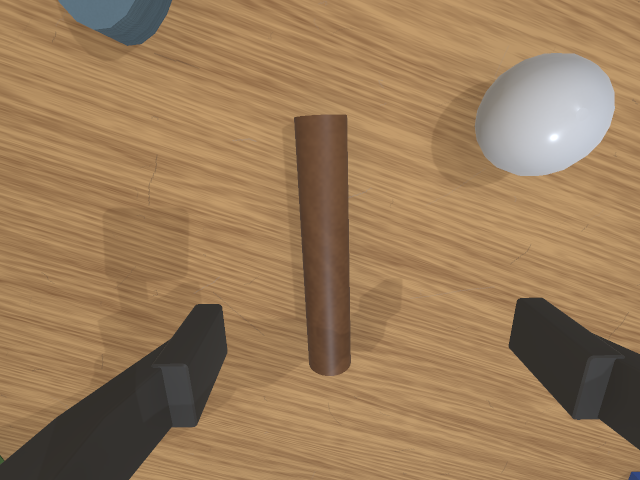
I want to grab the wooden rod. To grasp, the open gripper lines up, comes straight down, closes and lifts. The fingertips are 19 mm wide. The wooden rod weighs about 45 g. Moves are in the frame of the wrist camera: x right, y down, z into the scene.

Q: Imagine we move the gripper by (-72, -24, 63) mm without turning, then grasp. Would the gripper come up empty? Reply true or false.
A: true

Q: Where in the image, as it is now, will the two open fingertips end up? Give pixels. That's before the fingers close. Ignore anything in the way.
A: (131, 257) and (320, 253)

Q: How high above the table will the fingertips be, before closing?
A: 7 mm
